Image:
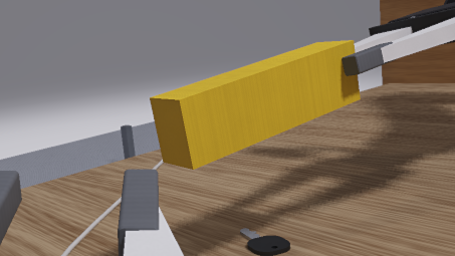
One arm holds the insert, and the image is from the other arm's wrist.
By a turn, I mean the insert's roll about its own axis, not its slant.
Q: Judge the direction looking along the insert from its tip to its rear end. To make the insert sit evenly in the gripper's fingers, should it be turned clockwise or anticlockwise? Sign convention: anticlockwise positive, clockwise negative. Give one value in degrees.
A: 7

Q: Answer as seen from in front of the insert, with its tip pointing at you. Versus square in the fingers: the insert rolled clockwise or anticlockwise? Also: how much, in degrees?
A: 7° clockwise

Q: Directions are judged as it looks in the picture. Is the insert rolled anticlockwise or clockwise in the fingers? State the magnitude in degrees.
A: 7° clockwise

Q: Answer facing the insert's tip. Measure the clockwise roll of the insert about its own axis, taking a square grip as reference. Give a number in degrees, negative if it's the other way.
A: 7
